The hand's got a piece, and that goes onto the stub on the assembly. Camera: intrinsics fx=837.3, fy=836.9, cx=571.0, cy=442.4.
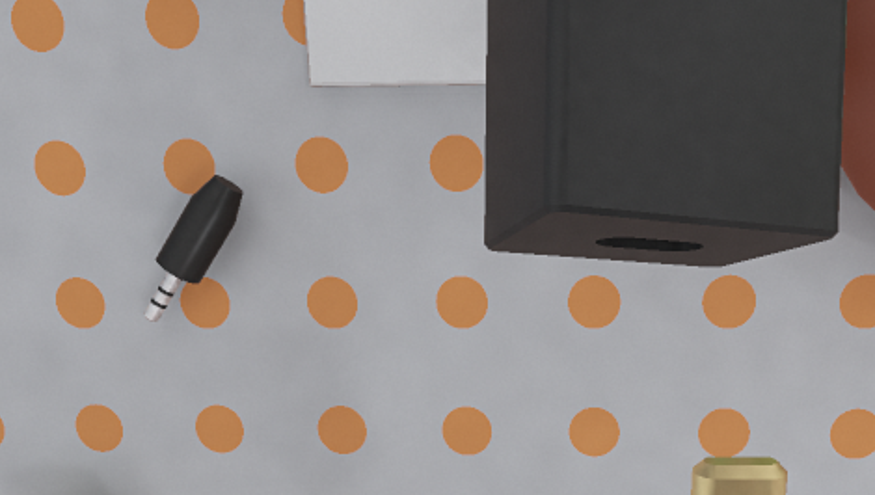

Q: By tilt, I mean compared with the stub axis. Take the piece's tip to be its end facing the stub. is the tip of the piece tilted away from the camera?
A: no
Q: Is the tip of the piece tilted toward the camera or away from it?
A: toward
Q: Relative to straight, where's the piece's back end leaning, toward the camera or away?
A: It's leaning away from the camera.
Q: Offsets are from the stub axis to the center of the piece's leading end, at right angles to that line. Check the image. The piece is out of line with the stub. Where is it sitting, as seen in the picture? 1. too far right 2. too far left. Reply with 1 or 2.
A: 2
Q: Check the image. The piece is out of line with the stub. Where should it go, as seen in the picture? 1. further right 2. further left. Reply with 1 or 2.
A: 1
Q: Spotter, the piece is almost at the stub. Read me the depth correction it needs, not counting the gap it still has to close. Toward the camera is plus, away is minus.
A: -1.4 mm
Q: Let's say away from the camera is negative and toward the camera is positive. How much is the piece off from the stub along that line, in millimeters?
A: +1.4 mm
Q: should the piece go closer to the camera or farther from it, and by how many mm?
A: farther from the camera, 1.4 mm
